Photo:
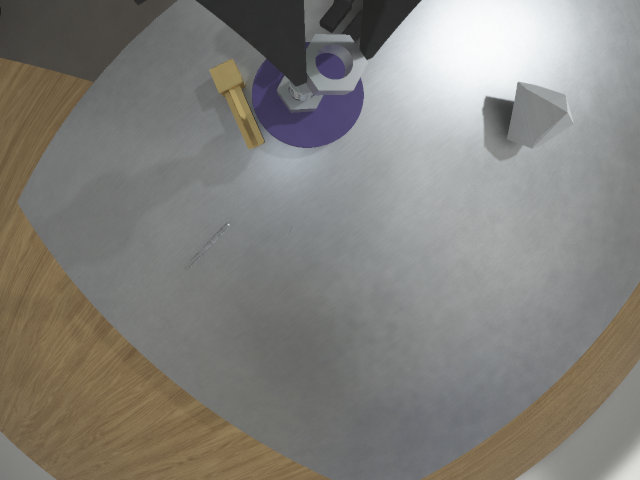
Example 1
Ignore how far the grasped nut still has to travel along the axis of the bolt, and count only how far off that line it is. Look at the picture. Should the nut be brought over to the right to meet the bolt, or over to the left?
left
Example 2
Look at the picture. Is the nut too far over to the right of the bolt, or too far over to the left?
right
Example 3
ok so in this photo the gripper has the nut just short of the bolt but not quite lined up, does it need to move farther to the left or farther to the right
farther to the left
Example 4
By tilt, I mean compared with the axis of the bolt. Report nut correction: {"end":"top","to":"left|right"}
{"end":"top","to":"left"}
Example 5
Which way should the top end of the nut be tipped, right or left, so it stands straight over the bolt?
It should be tipped left.
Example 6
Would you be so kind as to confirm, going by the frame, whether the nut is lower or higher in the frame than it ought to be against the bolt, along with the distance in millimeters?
Higher, 2 mm
